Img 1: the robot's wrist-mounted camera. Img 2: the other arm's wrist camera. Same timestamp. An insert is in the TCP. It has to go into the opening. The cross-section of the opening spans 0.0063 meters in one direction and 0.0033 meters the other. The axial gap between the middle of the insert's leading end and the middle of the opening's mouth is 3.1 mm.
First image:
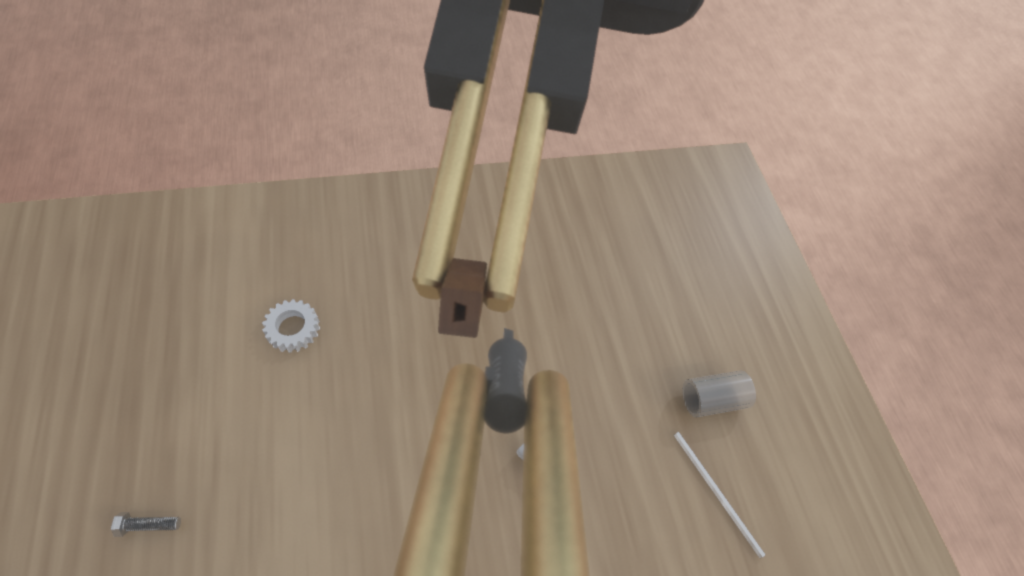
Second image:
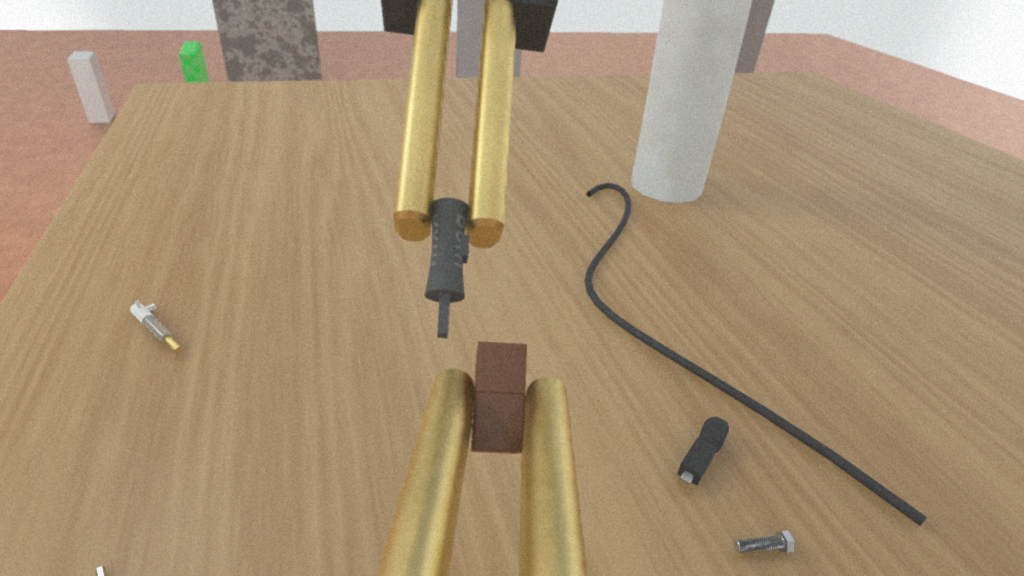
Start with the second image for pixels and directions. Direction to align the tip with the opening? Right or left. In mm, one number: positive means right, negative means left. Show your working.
Tip at [442, 335], opening at [500, 348]
Gap along the axis ≈ 3.1 mm
Pushed straight in, it lands at [441, 348]
Its miss has a component of 59.2 px left
Scale that way ≈ 4.13 px/mm
Offset = 59.2 / 4.13 = 14.3 mm
Answer: 14.3
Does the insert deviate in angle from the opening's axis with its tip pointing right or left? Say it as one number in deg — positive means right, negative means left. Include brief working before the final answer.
Tip at [442, 335]
30 mm back along its center line: [448, 225]
If it were straight, that would be at [450, 223]
The difference has a component of 2.1 px left
At about 3.83 px/mm, that's 2.1 / 3.83 = 0.5 mm
Its rear end leans asin(0.5 / 30) = 1° that way, so its tip points right
Answer: 1
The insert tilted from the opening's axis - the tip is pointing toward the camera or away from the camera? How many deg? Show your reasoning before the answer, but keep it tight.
Tip at [442, 335]
30 mm back along its center line: [448, 225]
If it were straight, that would be at [450, 223]
The difference has a component of 1.4 px away from the camera
At about 1.51 px/mm, that's 1.4 / 1.51 = 0.9 mm
Its rear end leans asin(0.9 / 30) = 2° that way, so its tip points toward the camera
Answer: toward, 2°
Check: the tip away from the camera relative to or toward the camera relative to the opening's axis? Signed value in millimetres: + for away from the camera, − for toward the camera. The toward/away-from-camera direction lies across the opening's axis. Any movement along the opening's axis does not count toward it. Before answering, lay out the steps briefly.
The second image: tip at [442, 335], opening at [500, 348]
The first image: tip at [508, 336], opening at [459, 313]
Let g be the gap along the axis, d the offset away from the second image's camera, and s the offset to the right in the second image
s ≈ -14.3 mm
In the second image it looks 2.5 mm out along the axis: 0.98 g - 0.2 d - 0.01 s = 2.5
In the first image it looks 3.1 mm out along the axis: 0.44 g + 0.89 d + 0.11 s = 3.1
Solving: g = 3.2 mm, d = 3.7 mm
Answer: 3.7
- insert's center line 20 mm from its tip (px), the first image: [506, 376]
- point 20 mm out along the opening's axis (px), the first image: [451, 347]
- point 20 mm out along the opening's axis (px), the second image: [504, 270]
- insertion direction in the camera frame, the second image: [-0.04, 0.95, -0.30]
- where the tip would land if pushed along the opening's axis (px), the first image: [508, 331]
